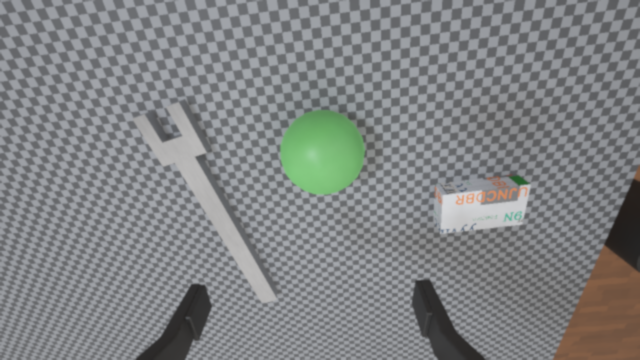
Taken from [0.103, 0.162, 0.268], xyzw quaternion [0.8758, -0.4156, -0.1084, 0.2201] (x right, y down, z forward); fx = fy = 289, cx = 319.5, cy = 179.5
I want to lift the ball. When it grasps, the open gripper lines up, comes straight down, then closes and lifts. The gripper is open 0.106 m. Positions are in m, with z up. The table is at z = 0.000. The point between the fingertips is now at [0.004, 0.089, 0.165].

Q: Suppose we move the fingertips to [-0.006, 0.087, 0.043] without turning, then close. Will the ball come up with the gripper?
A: No

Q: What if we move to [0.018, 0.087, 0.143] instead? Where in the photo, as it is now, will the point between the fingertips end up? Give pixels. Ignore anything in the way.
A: [330, 251]

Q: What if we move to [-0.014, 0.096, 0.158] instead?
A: [280, 294]

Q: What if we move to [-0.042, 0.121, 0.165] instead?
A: [211, 312]

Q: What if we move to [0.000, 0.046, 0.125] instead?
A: [357, 276]
